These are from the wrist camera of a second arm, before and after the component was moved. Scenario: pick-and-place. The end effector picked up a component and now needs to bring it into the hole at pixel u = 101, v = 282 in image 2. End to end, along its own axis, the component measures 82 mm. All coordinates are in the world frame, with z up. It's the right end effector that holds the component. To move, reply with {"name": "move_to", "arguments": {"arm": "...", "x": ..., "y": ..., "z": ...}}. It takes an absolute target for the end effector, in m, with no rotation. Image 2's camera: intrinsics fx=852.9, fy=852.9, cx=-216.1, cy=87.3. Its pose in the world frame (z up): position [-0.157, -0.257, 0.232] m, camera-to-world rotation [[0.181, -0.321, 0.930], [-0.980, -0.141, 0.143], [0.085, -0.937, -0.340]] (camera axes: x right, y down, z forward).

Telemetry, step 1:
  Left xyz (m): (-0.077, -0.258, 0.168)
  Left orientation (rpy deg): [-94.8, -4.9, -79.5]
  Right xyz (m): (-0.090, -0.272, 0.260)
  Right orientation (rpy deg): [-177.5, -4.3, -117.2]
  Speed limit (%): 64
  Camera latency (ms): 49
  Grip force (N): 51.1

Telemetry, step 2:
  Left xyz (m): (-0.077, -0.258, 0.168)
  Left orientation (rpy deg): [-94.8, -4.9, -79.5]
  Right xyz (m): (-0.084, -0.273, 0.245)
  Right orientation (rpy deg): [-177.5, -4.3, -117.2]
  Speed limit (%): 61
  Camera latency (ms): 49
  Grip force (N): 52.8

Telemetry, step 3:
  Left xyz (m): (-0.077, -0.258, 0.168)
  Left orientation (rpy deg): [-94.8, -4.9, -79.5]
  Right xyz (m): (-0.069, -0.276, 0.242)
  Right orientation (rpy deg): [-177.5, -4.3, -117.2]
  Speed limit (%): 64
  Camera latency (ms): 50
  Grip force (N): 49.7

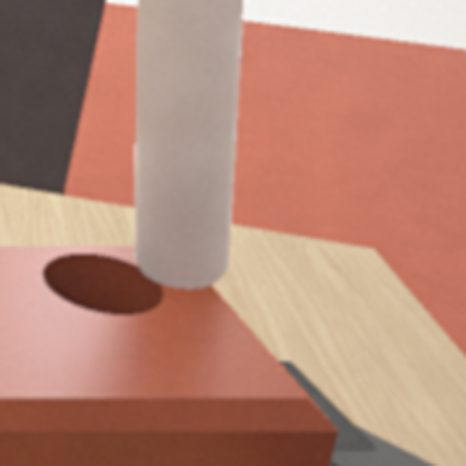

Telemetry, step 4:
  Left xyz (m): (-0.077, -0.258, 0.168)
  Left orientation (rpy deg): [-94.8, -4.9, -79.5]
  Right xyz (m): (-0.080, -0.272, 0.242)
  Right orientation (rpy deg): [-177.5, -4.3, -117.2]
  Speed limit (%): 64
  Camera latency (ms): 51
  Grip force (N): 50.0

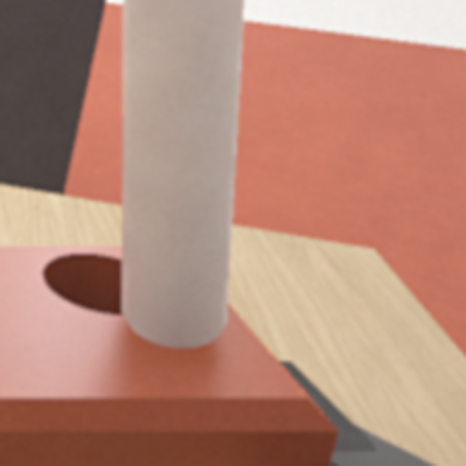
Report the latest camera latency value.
51 ms
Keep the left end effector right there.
{"name": "move_to", "arguments": {"arm": "left", "x": -0.077, "y": -0.258, "z": 0.168}}
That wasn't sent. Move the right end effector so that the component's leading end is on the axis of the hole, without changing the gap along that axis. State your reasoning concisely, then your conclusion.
Now at (-0.080, -0.272, 0.242)
Move by (0.007, 0.006, 0.000)
x: -0.080 + 0.007 = -0.073
y: -0.272 + 0.006 = -0.266
z: 0.242 + 0.000 = 0.242
Answer: {"name": "move_to", "arguments": {"arm": "right", "x": -0.073, "y": -0.266, "z": 0.242}}
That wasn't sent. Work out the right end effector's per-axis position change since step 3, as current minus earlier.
(-0.011, 0.004, 0.000)
